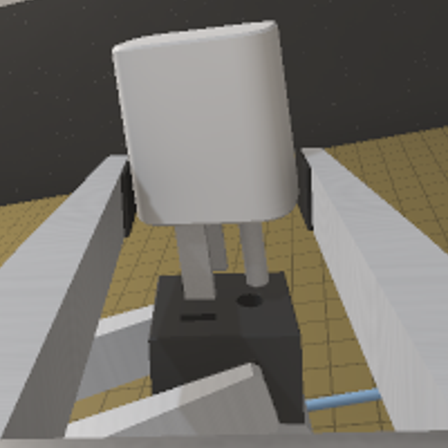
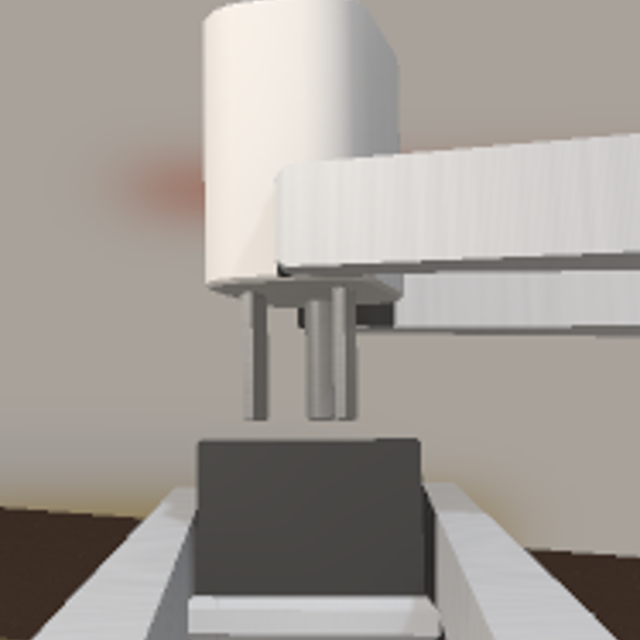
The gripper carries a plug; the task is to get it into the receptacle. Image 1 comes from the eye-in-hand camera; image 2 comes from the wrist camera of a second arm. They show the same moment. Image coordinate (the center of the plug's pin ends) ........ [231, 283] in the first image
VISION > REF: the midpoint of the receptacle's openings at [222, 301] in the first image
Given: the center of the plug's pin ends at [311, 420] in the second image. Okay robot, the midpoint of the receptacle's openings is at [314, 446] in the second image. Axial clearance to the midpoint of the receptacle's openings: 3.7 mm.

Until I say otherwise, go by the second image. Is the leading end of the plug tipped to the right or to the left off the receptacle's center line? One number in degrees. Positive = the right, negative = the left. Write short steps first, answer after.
Leading end at [311, 420]
50 mm back along its center line: [306, 69]
If it were straight, that would be at [308, 81]
The difference has a component of 2.3 px to the left
At about 6.89 px/mm, that's 2.3 / 6.89 = 0.3 mm
Its rear end leans asin(0.3 / 50) = 0° that way
Answer: 0
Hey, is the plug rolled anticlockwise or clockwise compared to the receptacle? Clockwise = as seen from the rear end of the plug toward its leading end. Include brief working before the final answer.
Across its leading end, its midline runs from [263, 421] to [361, 420]
Matched to the receptacle, that would run from [260, 421] to [363, 419]
So it's rolled about 13° clockwise
Answer: Clockwise
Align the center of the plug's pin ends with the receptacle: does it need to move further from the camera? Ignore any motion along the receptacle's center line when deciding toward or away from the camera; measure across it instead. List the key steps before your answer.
The second image: leading end at [311, 420], receptacle at [314, 446]
The first image: leading end at [231, 283], receptacle at [222, 301]
Let g be the gap along the axis, d the offset away from the second image's camera, and s the offset to the right in the second image
s ≈ -0.3 mm
In the second image it looks 3.6 mm out along the axis: 1.0 g - 0.06 d = 3.6
In the first image it looks 2.0 mm across the axis (right is positive): 1.0 d + 0.06 s = 2.0
Solving: g = 3.7 mm, d = 2.0 mm
Answer: No
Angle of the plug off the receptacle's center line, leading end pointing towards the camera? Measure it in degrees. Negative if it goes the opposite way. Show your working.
Leading end at [311, 420]
50 mm back along its center line: [306, 69]
If it were straight, that would be at [308, 81]
The difference has a component of 13.6 px nearer to the camera
At about 2.95 px/mm, that's 13.6 / 2.95 = 4.6 mm
Its rear end leans asin(4.6 / 50) = 5° that way, so its leading end points further from the camera
Answer: -5
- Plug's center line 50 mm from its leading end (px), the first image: [197, 53]
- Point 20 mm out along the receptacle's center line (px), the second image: [313, 302]
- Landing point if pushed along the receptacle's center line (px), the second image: [312, 447]
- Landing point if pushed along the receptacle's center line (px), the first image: [231, 300]
